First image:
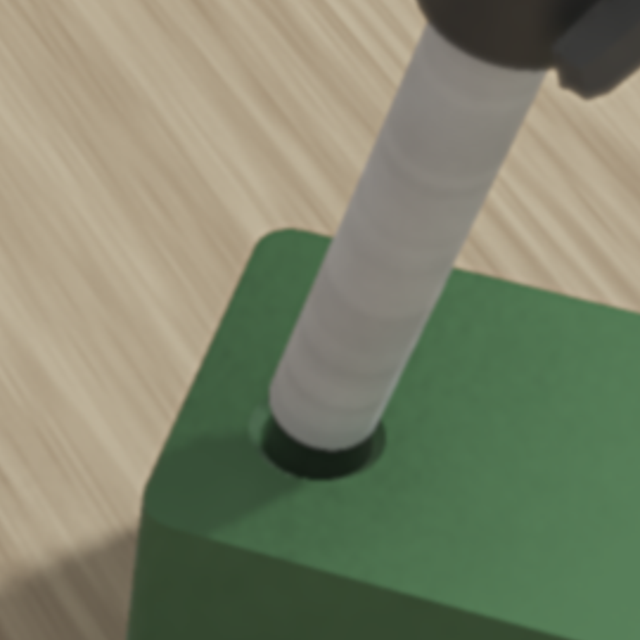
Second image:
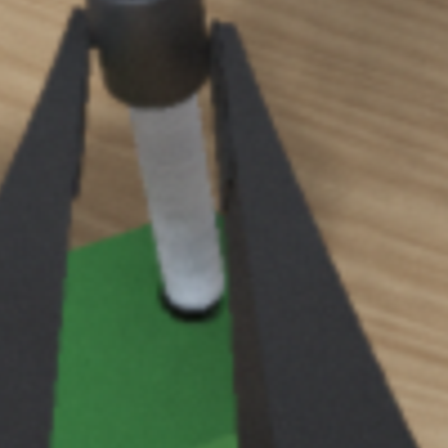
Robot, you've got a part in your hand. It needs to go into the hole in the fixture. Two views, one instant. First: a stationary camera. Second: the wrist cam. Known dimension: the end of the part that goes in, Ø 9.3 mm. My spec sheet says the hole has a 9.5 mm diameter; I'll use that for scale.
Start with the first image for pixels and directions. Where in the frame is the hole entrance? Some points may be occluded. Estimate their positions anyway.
(317,432)

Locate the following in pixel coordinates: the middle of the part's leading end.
(321,407)

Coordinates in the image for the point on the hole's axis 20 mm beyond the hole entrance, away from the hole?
(346,256)

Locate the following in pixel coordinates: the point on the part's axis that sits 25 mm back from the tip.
(402,231)

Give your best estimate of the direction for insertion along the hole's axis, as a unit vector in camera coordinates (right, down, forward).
[0.04, 0.67, 0.75]

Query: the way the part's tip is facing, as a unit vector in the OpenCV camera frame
[-0.07, 0.49, 0.87]

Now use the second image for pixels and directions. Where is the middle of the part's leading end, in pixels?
(195,286)

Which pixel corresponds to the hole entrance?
(192,294)

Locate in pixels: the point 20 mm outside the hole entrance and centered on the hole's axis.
(211,232)

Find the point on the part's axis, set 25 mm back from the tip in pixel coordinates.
(179,196)

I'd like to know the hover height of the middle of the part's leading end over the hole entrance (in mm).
3.0

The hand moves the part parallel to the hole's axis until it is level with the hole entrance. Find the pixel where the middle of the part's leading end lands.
(192,295)

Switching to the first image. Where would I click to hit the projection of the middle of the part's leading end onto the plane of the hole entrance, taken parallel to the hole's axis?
(317,432)

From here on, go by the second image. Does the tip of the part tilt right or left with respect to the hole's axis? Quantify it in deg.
13.7 degrees right

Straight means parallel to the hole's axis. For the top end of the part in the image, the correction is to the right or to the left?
right

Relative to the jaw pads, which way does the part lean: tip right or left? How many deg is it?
13.4 degrees right

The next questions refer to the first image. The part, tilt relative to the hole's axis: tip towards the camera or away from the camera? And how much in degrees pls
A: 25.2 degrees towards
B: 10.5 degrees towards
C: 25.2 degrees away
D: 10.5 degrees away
D

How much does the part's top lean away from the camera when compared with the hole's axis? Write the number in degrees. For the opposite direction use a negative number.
-10.5
